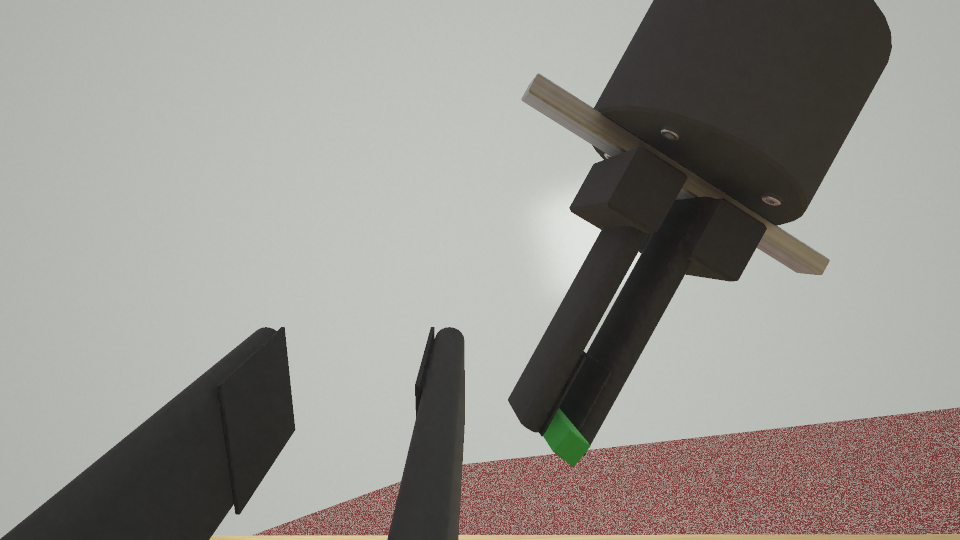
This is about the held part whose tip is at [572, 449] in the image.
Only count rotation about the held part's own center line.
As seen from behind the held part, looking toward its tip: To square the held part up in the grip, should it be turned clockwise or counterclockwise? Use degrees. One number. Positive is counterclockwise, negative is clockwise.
-10.6

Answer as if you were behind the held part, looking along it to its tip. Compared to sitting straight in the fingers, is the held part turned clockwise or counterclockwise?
Counterclockwise

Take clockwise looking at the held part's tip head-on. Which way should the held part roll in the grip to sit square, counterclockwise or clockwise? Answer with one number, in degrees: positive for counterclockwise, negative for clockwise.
10.6
